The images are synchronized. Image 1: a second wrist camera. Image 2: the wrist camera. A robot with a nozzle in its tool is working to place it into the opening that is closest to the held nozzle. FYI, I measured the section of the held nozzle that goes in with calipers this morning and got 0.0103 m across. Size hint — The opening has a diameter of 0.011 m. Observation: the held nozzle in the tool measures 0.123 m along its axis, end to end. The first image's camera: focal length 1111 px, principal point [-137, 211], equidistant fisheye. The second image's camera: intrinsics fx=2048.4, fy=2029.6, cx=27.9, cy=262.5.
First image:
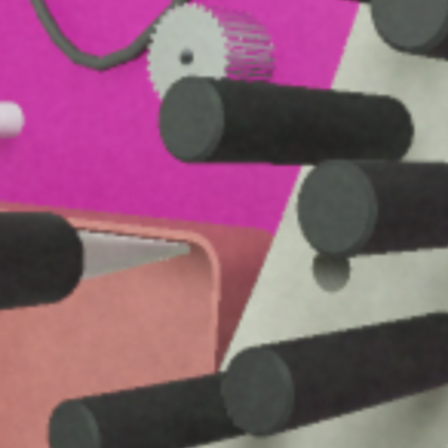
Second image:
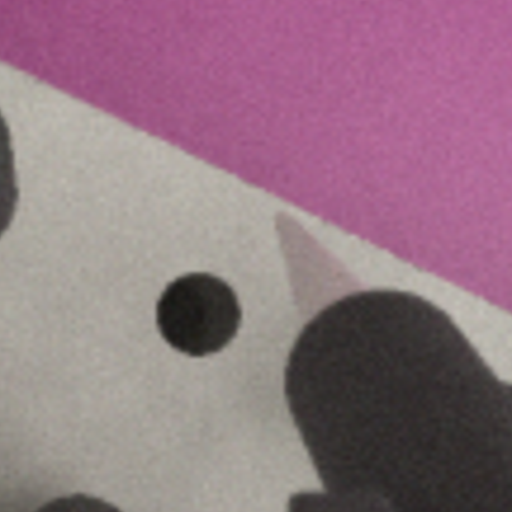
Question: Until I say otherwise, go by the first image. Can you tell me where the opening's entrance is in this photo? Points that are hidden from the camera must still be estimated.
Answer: [331, 268]
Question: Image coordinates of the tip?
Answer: [185, 248]
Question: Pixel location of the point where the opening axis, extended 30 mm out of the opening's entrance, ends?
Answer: [252, 277]
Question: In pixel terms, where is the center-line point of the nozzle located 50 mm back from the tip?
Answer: [62, 257]
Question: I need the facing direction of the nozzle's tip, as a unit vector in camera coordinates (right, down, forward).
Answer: [0.66, 0.00, 0.75]
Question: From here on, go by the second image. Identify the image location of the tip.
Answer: [283, 219]
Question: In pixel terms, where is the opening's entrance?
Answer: [198, 314]
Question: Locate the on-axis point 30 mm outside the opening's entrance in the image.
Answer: [219, 314]
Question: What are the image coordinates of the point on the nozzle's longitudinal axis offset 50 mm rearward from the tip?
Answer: [366, 358]
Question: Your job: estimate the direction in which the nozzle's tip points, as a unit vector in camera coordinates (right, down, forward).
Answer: [-0.02, -0.26, 0.97]
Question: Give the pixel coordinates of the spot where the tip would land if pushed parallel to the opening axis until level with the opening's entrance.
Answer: [245, 234]
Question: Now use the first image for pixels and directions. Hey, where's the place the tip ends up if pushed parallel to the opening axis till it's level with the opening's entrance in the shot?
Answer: [295, 241]
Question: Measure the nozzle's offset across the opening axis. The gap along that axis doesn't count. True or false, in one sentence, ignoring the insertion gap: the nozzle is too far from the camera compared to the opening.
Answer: True, it is too far from the camera.
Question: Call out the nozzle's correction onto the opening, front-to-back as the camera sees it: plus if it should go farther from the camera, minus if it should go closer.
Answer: -9.6 mm
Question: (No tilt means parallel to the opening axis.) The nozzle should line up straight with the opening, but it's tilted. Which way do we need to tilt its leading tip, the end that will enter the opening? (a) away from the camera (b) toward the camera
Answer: b
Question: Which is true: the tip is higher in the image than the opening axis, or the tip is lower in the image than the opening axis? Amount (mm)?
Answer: Higher, 7.1 mm
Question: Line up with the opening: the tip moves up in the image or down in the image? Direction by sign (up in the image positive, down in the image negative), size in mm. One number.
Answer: -7.1
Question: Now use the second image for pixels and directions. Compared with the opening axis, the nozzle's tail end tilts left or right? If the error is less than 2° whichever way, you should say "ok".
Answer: ok
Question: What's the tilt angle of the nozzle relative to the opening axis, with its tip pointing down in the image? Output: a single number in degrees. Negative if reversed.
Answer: -16.5
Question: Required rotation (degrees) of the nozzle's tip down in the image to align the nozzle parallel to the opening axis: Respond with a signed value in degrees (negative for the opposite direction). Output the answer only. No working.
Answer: 16.5
